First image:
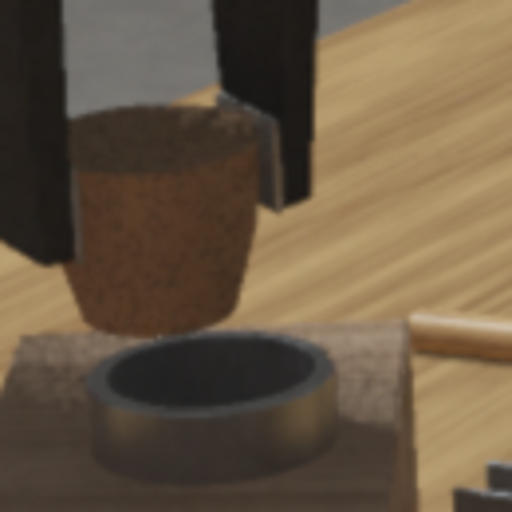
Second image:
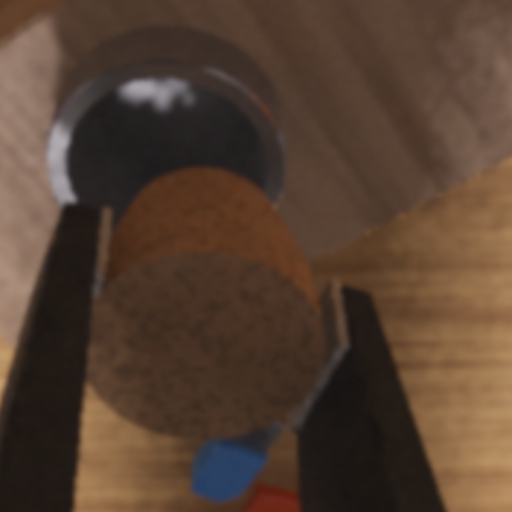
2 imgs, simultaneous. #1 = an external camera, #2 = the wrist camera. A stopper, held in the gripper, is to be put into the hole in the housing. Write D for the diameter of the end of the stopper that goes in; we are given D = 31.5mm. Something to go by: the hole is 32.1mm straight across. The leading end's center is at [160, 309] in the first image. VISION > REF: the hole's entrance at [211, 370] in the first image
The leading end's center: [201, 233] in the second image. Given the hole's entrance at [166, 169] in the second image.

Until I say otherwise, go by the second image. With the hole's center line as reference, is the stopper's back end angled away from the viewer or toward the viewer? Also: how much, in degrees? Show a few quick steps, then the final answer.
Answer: Leading end at [201, 233]
20 mm back along its center line: [201, 314]
If it were straight, that would be at [197, 316]
The difference has a component of 2.6 px toward the viewer
At about 5.46 px/mm, that's 2.6 / 5.46 = 0.5 mm
Its back end leans asin(0.5 / 20) = 1° that way, so its leading end points away from the viewer
=> Toward, 1 deg

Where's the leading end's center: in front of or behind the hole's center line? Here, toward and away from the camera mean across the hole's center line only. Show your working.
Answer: The second image: leading end at [201, 233], hole at [166, 169]
The first image: leading end at [160, 309], hole at [211, 370]
Let g be the gap along the axis, d the offset away from the second image's camera, and s the offset to the right in the second image
s ≈ 6.3 mm
In the second image it looks 9.2 mm out along the axis: 0.54 g + 0.84 d - 0.03 s = 9.2
In the first image it looks 10.1 mm out along the axis: 0.94 g + 0.25 d - 0.24 s = 10.1
Solving: g = 11.3 mm, d = 3.9 mm
=> Behind

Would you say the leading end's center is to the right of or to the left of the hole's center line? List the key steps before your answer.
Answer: Leading end at [201, 233], hole at [166, 169]
Gap along the axis ≈ 11.4 mm
Pushed straight in, it lands at [203, 192]
Its miss has a component of 39.4 px to the right
Scale that way ≈ 6.26 px/mm
Offset = 39.4 / 6.26 = 6.3 mm
=> Right

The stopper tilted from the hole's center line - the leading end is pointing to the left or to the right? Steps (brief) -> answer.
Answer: Leading end at [201, 233]
20 mm back along its center line: [201, 314]
If it were straight, that would be at [197, 316]
The difference has a component of 3.9 px to the right
At about 7.12 px/mm, that's 3.9 / 7.12 = 0.5 mm
Its back end leans asin(0.5 / 20) = 1° that way, so its leading end points to the left
=> Left
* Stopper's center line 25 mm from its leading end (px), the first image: [149, 158]
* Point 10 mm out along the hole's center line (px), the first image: [207, 311]
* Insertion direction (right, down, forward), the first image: [-0.01, 0.95, 0.30]
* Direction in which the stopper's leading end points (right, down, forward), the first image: [-0.02, 0.94, 0.33]
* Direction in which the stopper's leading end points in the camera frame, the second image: [0.00, -0.63, 0.78]
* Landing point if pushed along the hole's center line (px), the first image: [164, 378]
